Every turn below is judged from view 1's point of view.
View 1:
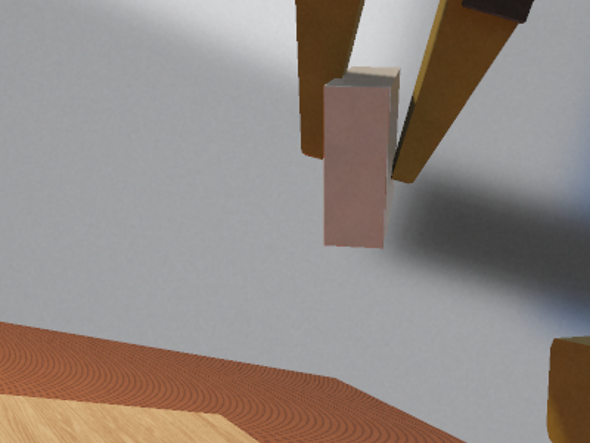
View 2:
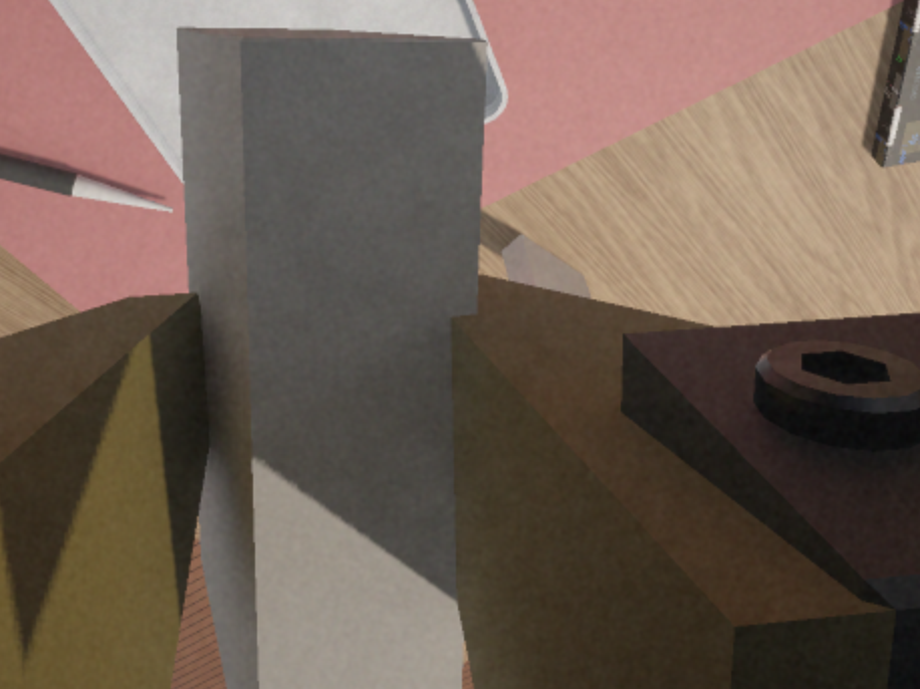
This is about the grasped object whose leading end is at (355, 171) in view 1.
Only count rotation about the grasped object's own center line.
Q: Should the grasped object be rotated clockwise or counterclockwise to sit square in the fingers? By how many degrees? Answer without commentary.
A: clockwise, 14 degrees

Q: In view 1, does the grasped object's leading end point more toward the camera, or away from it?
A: toward

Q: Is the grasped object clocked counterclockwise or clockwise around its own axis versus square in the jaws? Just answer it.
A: counterclockwise
